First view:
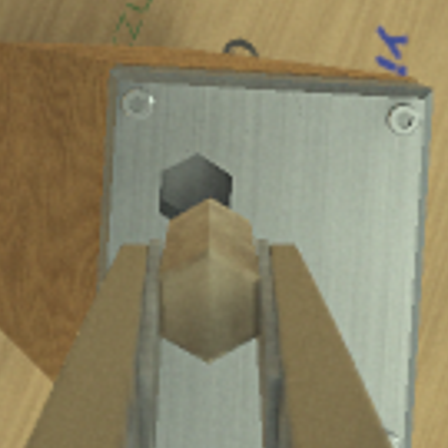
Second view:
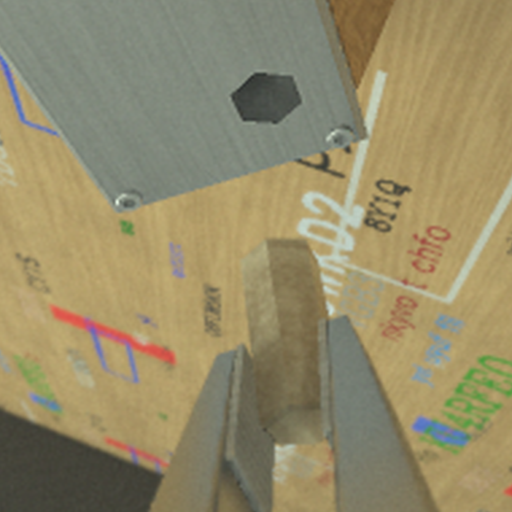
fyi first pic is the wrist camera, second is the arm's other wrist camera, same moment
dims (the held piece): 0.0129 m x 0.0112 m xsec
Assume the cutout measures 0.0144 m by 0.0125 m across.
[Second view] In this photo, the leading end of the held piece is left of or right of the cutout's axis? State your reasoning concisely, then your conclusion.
Tip at [279, 257], cutout at [266, 98]
Gap along the axis ≈ 37.4 mm
Pushed straight in, it lands at [254, 102]
Its miss has a component of 12.6 px left
Scale that way ≈ 5.19 px/mm
Offset = 12.6 / 5.19 = 2.4 mm
Answer: left

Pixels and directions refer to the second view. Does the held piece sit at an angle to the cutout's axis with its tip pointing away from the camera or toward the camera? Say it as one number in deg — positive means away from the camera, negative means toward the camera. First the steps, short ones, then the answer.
If it were straight, the held piece would be seen about 54° from end-on
It's seen about 53° from end-on
Its tail end leans 54 - 53 = 1° toward the camera, so its tip points away from the camera
Answer: 1

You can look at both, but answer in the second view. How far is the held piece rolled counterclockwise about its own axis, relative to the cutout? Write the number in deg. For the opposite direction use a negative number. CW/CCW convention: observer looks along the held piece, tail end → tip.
3
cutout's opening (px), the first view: [195, 194]
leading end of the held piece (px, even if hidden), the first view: [209, 243]
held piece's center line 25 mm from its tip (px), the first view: [209, 295]
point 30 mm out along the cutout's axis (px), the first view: [192, 230]
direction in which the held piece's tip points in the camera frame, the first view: [0.01, -0.03, 1.00]
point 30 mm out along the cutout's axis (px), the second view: [287, 218]
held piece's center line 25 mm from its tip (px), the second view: [301, 397]
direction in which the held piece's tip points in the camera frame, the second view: [-0.14, -0.71, 0.69]
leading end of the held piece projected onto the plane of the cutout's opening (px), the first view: [209, 194]
